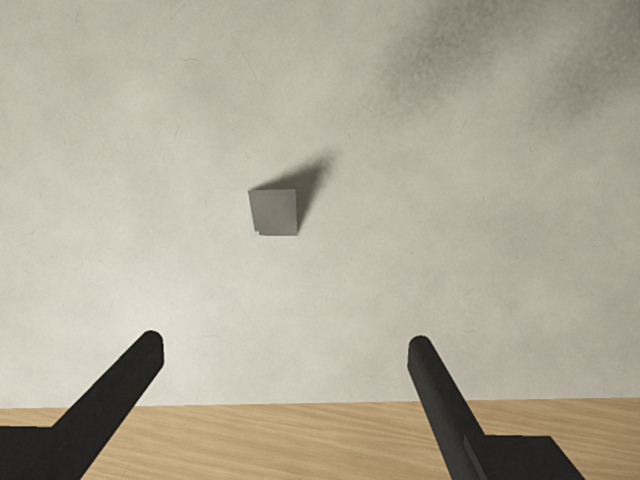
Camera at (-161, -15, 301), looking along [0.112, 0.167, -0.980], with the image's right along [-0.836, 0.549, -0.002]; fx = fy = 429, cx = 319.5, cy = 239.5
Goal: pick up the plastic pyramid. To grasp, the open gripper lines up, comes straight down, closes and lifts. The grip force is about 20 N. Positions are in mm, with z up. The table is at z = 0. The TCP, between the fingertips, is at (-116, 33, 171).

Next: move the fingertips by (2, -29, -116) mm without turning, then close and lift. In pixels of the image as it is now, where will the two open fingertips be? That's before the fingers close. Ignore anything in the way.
(202, 222) and (338, 225)

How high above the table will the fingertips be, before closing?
54 mm

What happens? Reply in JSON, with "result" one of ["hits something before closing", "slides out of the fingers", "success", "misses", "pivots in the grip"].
{"result": "success"}

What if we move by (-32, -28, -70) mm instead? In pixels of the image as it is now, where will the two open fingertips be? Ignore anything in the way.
(237, 200) and (406, 203)

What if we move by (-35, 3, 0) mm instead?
(259, 301) and (507, 305)

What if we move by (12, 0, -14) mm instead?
(151, 349) and (370, 354)

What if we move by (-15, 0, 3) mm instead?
(199, 330) and (450, 334)

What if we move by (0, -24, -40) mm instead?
(164, 260) and (357, 263)
